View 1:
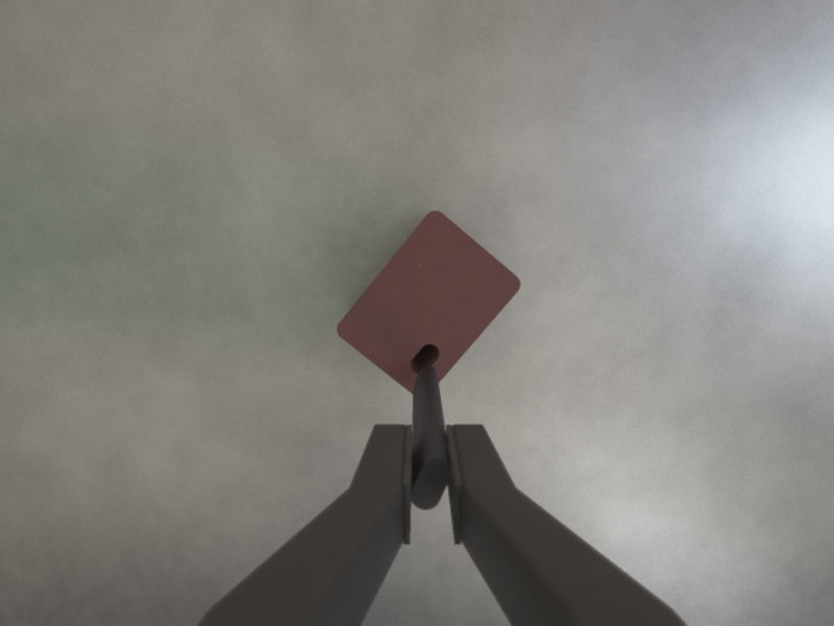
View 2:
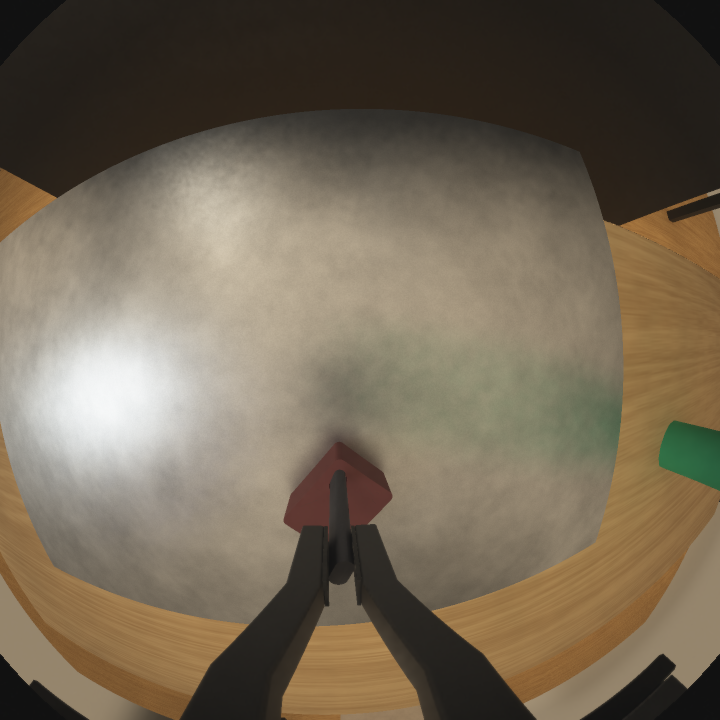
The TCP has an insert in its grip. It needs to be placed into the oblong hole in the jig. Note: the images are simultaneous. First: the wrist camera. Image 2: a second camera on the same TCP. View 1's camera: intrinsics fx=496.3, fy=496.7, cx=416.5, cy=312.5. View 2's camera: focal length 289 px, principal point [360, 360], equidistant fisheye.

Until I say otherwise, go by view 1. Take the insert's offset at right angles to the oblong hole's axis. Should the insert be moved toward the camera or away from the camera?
toward the camera
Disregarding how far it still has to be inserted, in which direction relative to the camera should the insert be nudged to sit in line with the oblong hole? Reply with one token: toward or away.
toward
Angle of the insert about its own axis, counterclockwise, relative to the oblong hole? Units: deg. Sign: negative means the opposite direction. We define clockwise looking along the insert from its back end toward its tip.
+16
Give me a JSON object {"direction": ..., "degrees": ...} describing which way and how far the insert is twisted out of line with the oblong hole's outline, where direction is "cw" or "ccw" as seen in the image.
{"direction": "ccw", "degrees": 16}
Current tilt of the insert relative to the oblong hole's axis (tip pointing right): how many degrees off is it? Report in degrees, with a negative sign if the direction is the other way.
0
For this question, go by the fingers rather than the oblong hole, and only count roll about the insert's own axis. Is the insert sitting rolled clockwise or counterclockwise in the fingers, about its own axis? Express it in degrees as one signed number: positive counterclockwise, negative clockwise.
-23
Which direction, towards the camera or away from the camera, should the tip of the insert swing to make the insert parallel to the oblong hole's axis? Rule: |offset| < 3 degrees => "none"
none
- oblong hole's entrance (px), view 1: [424, 359]
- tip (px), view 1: [425, 380]
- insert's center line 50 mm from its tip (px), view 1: [428, 445]
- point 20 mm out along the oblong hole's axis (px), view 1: [425, 376]
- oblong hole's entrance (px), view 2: [338, 482]
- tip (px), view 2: [337, 479]
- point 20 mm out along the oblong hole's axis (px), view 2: [338, 501]
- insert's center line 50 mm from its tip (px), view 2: [339, 539]
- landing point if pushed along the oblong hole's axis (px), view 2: [337, 473]
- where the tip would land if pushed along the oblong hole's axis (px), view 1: [424, 375]
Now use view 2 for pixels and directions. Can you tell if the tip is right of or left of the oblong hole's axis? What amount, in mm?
left, 0.1 mm
